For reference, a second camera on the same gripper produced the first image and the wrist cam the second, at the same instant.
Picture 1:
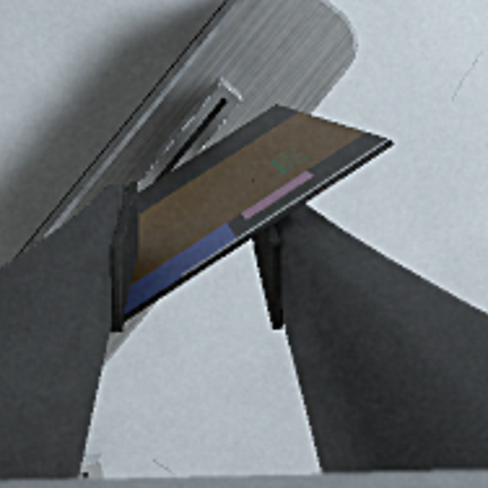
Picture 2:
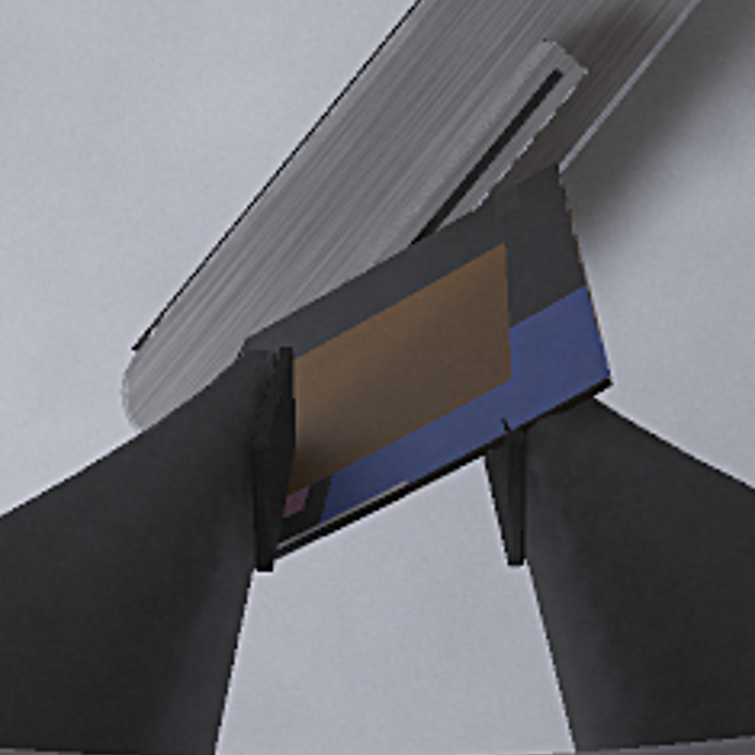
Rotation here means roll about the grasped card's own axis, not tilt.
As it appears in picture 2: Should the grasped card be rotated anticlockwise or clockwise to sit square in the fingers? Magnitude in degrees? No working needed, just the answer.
clockwise, 31°
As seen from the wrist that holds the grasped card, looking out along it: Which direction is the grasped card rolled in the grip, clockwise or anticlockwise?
anticlockwise
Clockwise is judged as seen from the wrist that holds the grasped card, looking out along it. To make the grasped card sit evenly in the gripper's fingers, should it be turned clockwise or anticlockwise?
clockwise
